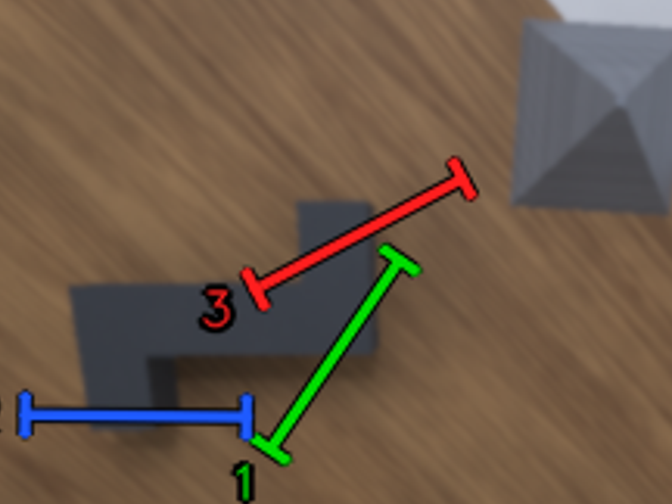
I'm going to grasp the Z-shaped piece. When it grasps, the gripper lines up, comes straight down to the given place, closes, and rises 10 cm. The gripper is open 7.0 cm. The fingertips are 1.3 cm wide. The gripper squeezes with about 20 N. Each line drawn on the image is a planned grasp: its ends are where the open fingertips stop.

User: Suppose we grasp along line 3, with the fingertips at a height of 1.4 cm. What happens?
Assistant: A finger hits the Z-shaped piece on the way in.
